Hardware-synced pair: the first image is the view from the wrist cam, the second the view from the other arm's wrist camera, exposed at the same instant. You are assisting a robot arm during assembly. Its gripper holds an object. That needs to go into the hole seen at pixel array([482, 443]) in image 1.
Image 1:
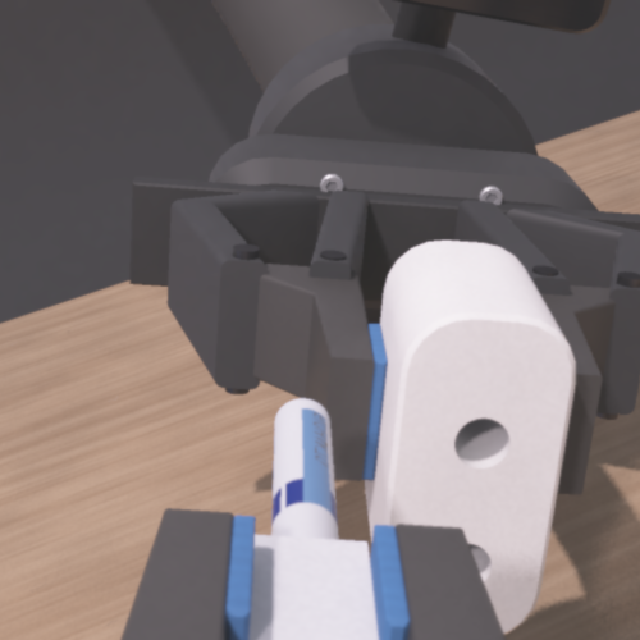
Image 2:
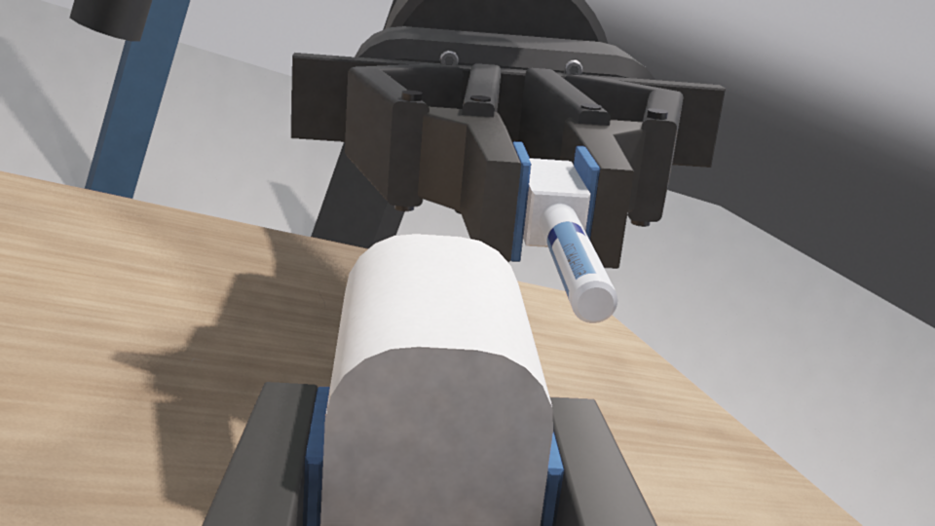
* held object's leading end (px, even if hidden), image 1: (302, 421)
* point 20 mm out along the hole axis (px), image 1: (506, 516)
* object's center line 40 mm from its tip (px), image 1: (306, 598)
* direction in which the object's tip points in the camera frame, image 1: [-0.02, -0.36, 0.93]
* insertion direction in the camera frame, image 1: [-0.02, -0.36, 0.93]
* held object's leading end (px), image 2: (595, 304)
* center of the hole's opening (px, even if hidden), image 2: (425, 358)
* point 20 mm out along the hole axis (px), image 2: (423, 300)
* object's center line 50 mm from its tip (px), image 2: (548, 200)
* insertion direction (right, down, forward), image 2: [0.06, 0.36, -0.93]
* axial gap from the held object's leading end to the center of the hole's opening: 9.3 mm
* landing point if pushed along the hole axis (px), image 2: (607, 331)
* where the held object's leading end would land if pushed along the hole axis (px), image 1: (301, 392)
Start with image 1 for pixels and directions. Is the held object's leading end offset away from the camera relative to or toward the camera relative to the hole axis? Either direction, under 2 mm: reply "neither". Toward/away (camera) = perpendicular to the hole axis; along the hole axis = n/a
toward
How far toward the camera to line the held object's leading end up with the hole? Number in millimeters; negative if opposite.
-12.0
